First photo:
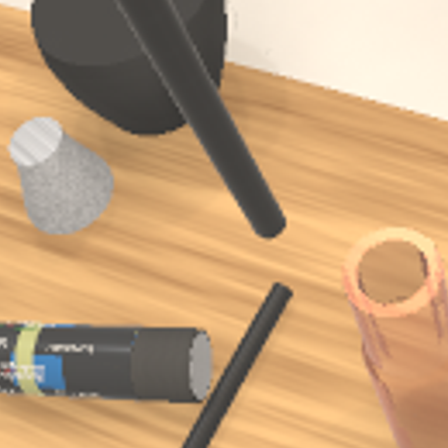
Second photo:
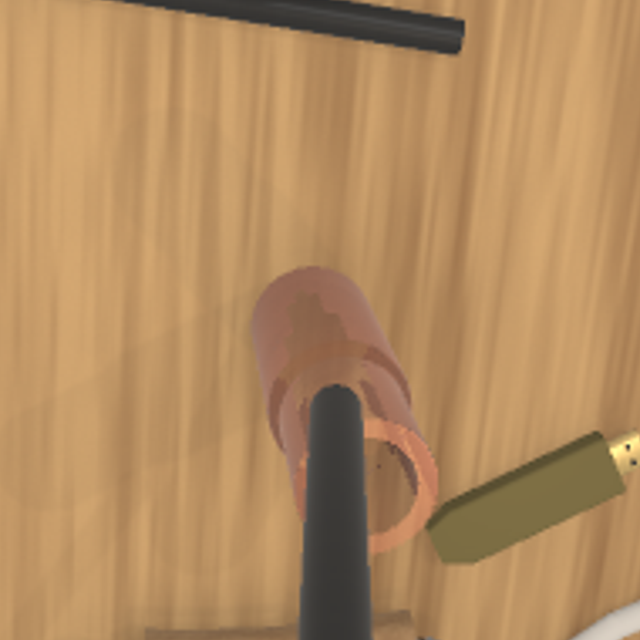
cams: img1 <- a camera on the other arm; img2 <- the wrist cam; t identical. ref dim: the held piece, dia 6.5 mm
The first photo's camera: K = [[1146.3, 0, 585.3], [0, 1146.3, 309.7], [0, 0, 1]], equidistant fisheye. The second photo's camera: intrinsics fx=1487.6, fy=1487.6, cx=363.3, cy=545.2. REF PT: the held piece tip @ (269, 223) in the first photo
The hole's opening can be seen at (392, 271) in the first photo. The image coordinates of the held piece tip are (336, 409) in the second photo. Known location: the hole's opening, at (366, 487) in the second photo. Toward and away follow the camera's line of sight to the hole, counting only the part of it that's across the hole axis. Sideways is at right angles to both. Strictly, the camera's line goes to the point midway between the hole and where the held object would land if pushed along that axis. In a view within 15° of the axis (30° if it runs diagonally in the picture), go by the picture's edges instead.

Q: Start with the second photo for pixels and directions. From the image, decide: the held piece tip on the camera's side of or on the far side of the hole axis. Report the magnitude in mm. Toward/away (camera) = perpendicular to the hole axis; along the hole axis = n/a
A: camera's side, 21 mm
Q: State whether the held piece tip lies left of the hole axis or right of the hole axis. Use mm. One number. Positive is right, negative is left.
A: -1
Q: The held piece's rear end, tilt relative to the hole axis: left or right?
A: left
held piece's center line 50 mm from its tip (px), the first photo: (191, 86)
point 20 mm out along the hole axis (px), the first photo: (378, 221)
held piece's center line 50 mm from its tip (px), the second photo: (335, 583)
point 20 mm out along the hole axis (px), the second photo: (385, 542)
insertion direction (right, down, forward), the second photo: [-0.12, -0.40, 0.91]
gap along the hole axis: 23 mm
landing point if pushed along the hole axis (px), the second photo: (319, 357)
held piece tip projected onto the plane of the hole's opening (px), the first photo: (293, 279)
